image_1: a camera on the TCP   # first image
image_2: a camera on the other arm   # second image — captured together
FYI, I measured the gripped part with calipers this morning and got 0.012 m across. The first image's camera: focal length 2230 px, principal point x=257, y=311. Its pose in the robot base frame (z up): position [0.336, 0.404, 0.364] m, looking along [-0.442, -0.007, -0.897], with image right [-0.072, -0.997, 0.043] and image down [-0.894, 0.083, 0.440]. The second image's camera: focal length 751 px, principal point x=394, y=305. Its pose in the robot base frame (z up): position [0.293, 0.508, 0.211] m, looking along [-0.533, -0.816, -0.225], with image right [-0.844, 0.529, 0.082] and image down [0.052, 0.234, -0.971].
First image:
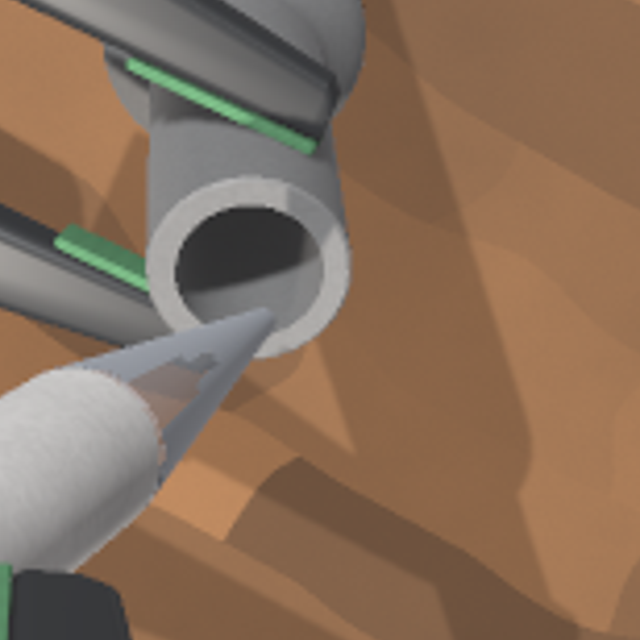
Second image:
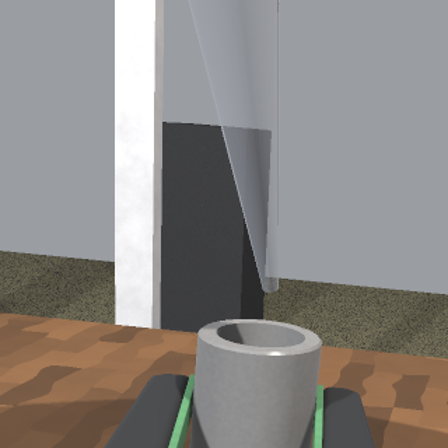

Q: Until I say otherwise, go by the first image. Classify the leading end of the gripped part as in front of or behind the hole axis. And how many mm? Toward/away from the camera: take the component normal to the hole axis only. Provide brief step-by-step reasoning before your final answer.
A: The first image: tip at x=263, y=321, hole at x=249, y=272
The second image: tip at x=270, y=288, hole at x=261, y=334
Let g be the gap along the axis, d the offset away from the first image's camera, and s the offset to the right in the first image
s ≈ 0.9 mm
In the first image it looks 4.4 mm out along the axis: 0.46 g + 0.89 d = 4.4
In the second image it looks 7.3 mm out along the axis: 0.96 g + 0.1 d + 0.25 s = 7.3
Solving: g = 7.2 mm, d = 1.2 mm
So: behind, 1.2 mm
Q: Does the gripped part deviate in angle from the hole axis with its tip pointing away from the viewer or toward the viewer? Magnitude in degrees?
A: away, 19°
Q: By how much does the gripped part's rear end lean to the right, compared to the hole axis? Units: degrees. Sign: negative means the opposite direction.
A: -16
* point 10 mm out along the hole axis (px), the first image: x=252, y=324
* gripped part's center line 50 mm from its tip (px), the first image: x=72, y=457
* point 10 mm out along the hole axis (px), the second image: x=266, y=271
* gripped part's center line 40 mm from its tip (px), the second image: x=237, y=23
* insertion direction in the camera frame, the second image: [-0.12, 0.97, 0.21]
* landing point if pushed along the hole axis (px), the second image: x=266, y=332
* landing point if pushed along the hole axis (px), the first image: x=260, y=284
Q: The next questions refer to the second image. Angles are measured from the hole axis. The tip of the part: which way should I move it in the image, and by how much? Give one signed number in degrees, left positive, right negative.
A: 10°
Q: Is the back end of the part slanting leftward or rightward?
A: It slants leftward.
